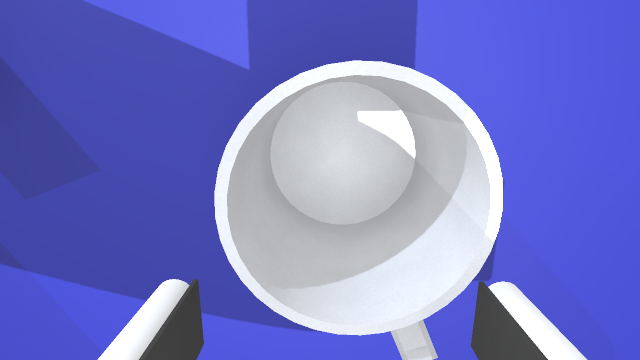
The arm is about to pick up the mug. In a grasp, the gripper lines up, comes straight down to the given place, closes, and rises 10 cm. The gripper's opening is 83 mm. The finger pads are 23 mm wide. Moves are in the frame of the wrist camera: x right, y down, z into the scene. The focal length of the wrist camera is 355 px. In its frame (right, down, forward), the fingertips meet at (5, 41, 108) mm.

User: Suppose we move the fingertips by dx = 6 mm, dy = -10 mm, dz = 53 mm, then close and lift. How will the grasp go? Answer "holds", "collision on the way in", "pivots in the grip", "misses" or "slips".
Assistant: holds
